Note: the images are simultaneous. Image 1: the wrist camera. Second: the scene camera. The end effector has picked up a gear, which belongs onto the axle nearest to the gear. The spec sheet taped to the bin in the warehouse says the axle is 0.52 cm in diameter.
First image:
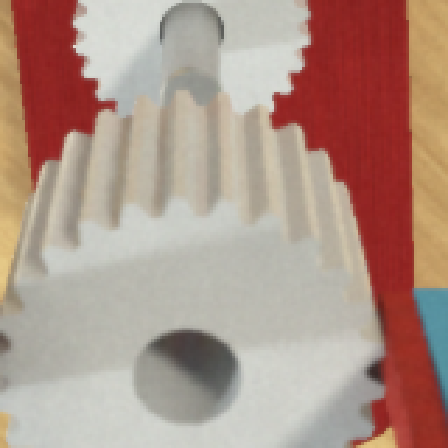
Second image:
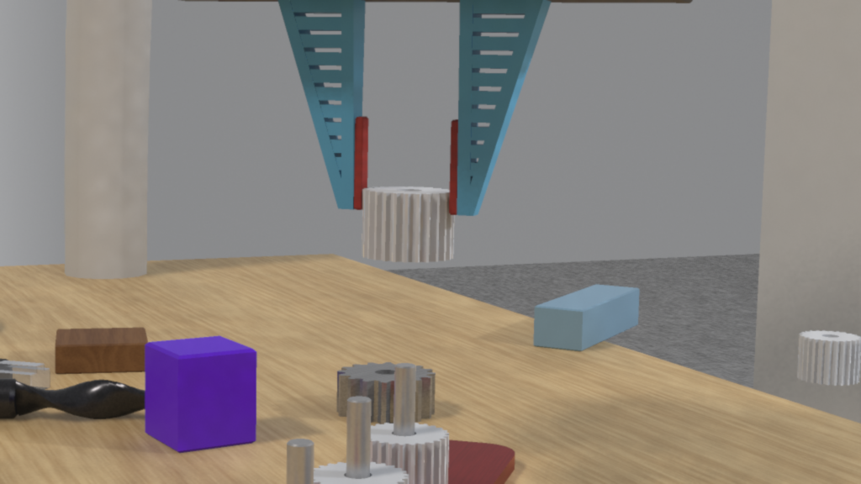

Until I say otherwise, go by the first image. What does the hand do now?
It's lined up and straight, so slide it straight on.

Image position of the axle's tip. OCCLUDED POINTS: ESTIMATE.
(190, 98)

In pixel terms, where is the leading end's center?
(189, 246)

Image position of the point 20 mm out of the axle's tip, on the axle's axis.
(189, 201)

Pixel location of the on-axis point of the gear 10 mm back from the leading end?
(188, 322)

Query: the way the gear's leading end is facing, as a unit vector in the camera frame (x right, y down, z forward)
[0.00, -0.33, 0.95]

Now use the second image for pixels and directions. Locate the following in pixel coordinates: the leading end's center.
(407, 256)

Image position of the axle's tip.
(405, 364)

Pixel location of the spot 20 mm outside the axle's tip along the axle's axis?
(407, 283)

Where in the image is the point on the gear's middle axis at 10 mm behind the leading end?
(408, 215)

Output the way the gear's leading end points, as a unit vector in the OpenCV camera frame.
[-0.02, 0.99, 0.12]

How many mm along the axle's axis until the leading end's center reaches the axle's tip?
26.6 mm

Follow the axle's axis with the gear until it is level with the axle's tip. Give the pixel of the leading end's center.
(405, 364)

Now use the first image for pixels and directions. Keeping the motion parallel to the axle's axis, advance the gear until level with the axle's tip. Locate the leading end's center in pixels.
(190, 99)
